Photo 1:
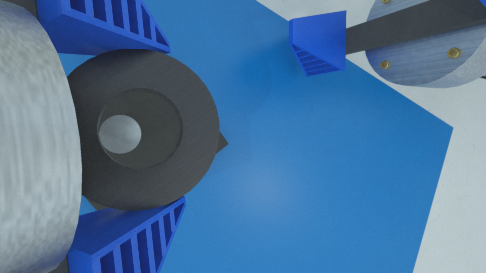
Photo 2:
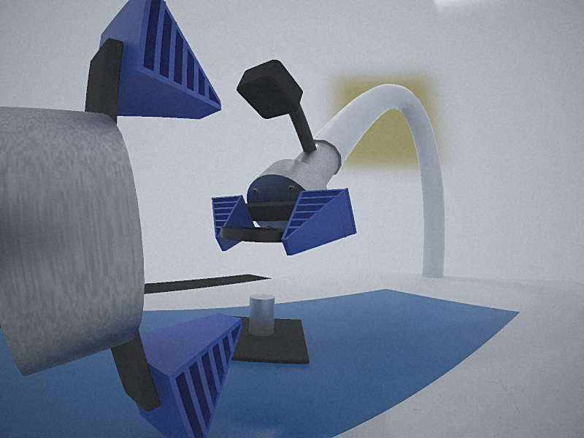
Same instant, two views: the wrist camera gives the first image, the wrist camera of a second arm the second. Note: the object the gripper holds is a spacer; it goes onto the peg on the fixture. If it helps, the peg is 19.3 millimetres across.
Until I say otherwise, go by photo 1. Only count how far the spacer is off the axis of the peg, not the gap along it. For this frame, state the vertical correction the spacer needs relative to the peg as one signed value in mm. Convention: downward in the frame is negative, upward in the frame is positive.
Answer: -1.8 mm

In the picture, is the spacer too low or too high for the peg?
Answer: It's too high in the picture.

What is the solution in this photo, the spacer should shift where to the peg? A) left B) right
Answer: A

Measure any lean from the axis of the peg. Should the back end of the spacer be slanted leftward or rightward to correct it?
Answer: It should be slanted leftward.

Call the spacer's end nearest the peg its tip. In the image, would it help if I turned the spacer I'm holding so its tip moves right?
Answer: Yes

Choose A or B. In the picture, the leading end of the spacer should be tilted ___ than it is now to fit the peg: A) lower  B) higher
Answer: B
